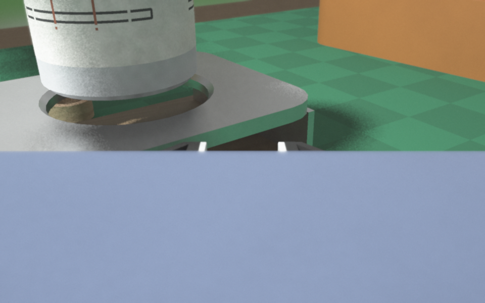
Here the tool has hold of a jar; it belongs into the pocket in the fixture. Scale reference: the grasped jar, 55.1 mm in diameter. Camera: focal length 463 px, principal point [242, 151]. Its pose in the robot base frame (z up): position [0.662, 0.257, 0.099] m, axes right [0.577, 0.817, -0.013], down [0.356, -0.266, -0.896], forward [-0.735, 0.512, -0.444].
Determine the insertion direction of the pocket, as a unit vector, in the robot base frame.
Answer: [0.00, 0.00, -1.00]
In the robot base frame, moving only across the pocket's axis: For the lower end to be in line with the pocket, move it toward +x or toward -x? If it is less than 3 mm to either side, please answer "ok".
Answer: ok
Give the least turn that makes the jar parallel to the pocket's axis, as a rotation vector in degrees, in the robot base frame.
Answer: [0, 0, 0]
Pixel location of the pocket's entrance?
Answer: [129, 92]
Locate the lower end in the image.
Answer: [122, 76]
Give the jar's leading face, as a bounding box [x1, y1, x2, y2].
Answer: [49, 58, 191, 100]
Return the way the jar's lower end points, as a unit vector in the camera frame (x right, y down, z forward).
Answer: [0.01, 0.90, 0.44]
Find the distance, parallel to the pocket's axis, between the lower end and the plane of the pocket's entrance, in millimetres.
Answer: 6 mm
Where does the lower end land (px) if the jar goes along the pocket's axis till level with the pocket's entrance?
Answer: [124, 92]
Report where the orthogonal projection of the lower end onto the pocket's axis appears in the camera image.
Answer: [127, 76]
